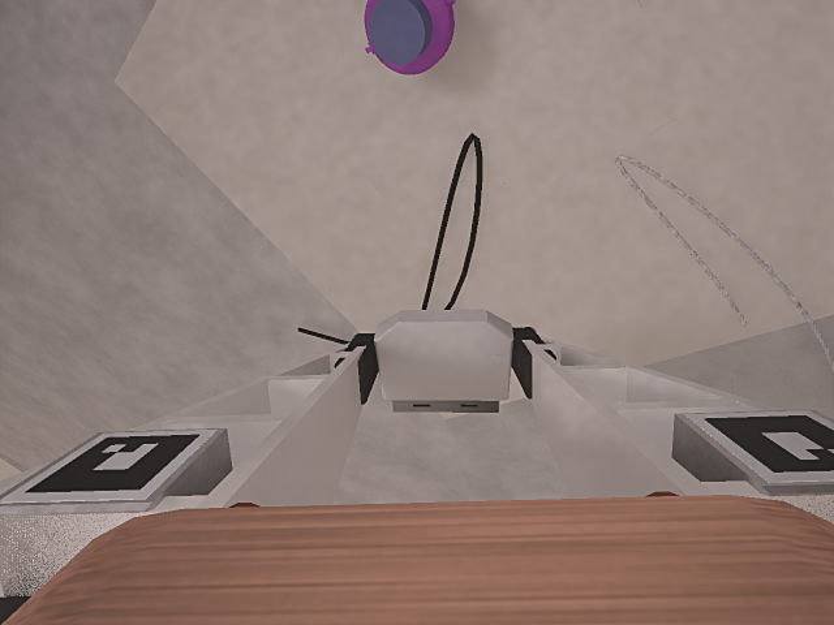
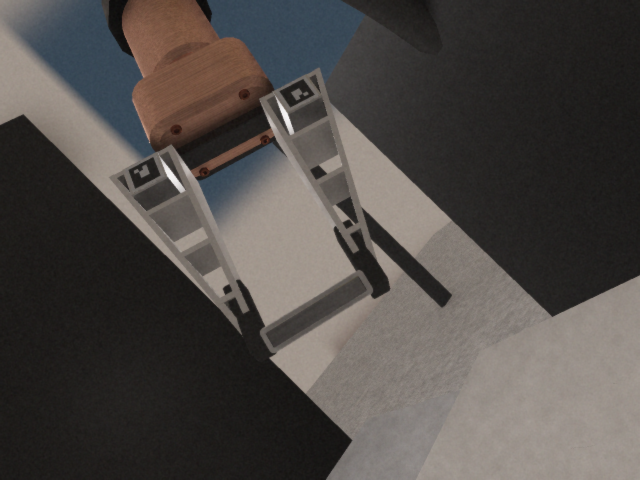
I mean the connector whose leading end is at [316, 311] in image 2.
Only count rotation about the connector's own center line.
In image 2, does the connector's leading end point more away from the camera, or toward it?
toward
